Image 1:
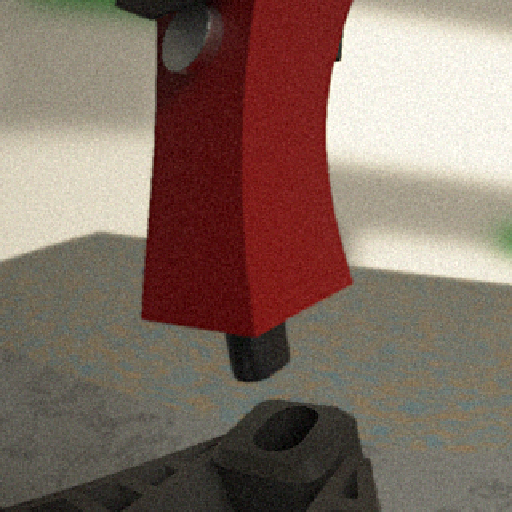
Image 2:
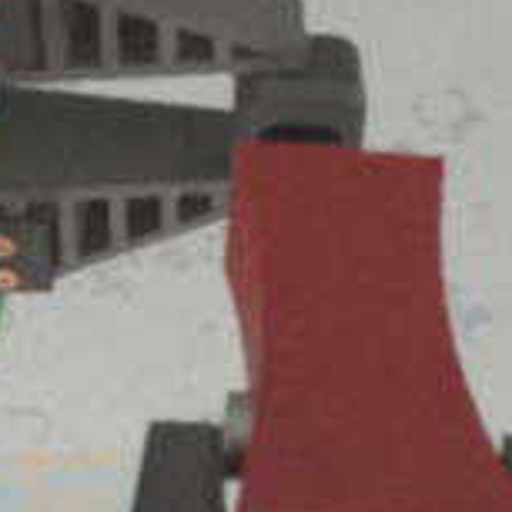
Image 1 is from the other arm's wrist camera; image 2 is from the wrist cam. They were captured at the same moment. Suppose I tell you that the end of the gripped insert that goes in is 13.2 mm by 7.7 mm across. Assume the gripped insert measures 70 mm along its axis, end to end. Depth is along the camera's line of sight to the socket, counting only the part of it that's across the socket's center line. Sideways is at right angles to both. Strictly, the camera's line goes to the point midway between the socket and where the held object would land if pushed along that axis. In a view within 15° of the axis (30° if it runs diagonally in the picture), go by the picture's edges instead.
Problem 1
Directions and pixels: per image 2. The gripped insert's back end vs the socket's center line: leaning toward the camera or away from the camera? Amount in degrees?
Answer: 0 degrees
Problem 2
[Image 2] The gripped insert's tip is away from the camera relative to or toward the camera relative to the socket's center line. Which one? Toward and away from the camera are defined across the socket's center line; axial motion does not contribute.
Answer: Toward
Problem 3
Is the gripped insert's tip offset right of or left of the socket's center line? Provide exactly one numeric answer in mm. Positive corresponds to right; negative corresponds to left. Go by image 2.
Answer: 4
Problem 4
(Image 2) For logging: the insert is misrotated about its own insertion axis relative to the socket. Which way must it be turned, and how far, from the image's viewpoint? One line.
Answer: counterclockwise 4 degrees
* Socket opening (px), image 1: (286, 427)
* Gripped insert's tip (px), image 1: (262, 367)
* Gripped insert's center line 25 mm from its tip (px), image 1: (244, 222)
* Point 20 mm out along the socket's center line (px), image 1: (264, 316)
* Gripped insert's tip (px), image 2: (323, 161)
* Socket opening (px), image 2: (299, 146)
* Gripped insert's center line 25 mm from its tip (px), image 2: (335, 277)
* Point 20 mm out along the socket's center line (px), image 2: (304, 228)
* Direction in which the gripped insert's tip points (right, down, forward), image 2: [0.07, -0.52, 0.85]
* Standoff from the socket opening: 9 mm
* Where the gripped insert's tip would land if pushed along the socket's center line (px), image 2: (320, 124)
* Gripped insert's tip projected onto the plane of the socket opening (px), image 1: (273, 414)
